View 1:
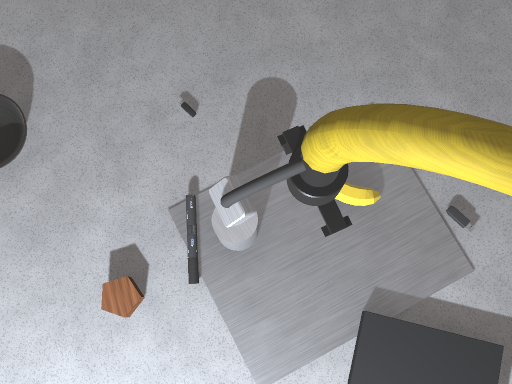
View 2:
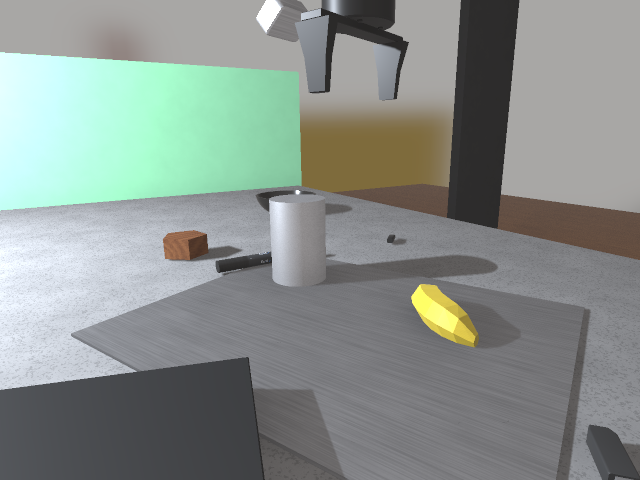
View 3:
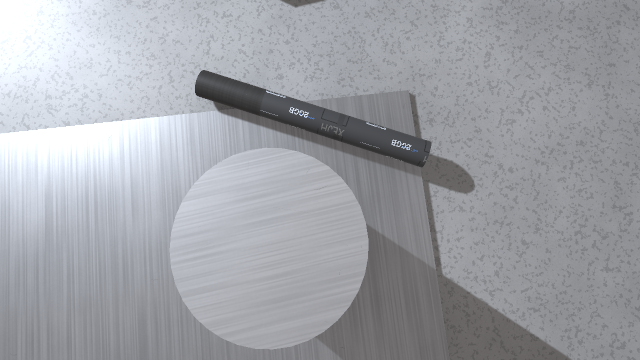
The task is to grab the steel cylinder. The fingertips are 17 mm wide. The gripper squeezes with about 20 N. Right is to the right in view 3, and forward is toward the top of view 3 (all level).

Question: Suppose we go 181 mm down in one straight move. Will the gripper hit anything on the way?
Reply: Yes.
